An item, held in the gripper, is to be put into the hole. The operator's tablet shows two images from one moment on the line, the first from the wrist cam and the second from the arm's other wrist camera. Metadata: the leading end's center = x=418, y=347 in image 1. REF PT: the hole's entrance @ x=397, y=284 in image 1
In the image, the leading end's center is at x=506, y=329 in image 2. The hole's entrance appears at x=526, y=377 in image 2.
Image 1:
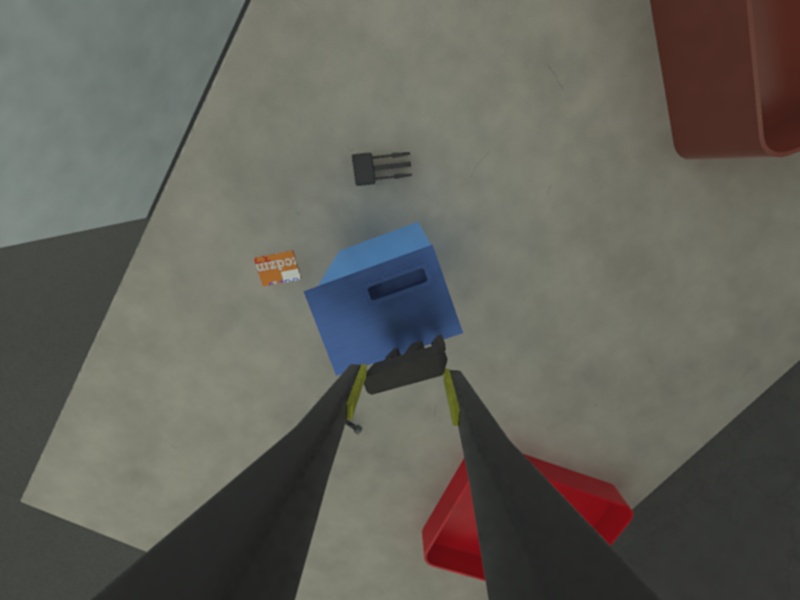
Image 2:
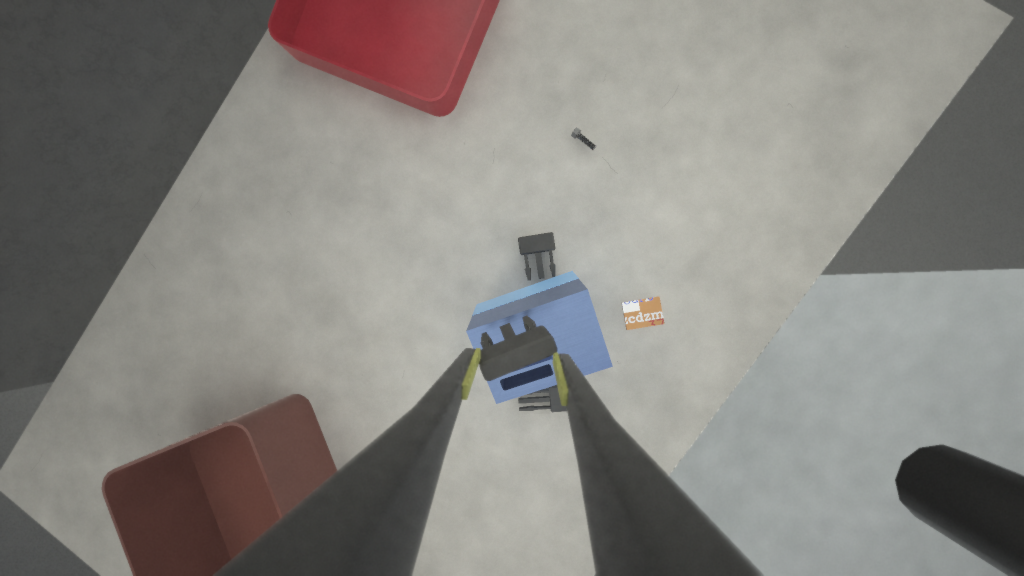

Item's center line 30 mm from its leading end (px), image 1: x=406, y=368
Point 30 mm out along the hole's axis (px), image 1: x=392, y=290
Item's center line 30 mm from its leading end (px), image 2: x=516, y=351
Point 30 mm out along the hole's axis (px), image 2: x=528, y=409
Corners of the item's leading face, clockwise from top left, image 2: x=481, y=333, x=527, y=315, x=530, y=325, x=485, y=343
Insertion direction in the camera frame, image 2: [0.01, -0.22, 0.97]
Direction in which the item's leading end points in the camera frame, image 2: [-0.15, -0.19, 0.97]
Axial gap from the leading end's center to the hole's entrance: 5.3 mm
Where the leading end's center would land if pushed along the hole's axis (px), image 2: x=506, y=325
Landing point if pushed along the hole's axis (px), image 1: x=418, y=344

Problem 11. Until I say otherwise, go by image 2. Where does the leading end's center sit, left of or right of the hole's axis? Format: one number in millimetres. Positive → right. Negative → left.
-10.3

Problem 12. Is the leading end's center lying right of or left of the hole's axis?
Left

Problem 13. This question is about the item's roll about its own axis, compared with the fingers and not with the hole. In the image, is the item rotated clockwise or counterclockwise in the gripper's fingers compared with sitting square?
counterclockwise

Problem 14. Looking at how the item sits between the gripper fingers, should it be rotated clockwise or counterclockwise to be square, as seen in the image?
Clockwise

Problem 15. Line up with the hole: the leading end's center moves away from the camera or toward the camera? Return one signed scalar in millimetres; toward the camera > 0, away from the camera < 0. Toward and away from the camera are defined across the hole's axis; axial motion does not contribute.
-28.5

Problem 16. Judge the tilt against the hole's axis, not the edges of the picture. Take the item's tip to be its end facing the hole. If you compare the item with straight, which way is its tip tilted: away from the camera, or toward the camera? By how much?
Away from the camera, 2 degrees

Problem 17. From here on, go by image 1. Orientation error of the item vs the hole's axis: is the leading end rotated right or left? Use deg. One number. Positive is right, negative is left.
+9
